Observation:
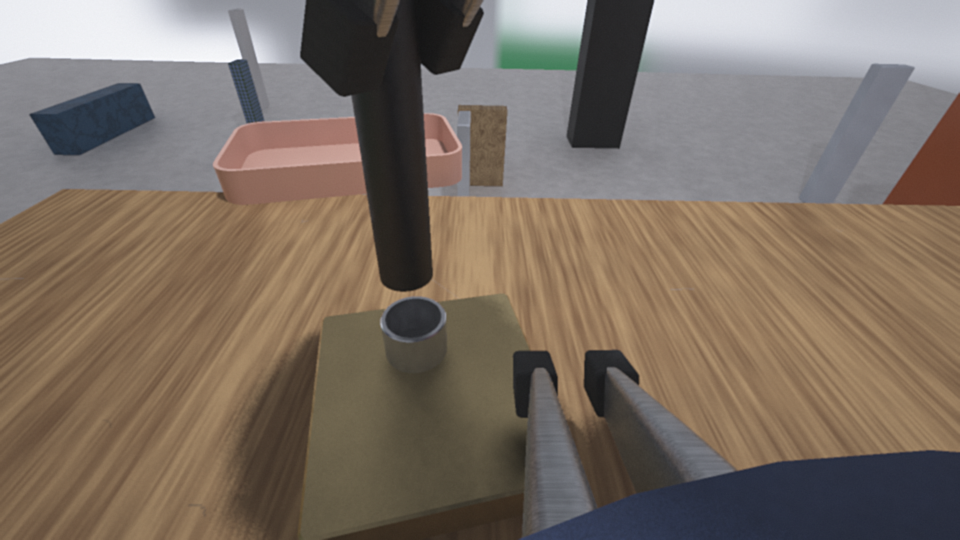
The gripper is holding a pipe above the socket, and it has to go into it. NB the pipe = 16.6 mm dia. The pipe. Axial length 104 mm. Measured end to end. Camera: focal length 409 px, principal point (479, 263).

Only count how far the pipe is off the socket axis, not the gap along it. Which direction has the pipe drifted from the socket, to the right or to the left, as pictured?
It has drifted to the left.
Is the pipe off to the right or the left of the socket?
It's off to the left.
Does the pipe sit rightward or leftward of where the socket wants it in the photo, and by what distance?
Leftward, 0.8 mm
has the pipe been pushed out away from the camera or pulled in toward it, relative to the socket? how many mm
pushed out away from the camera, 0.9 mm
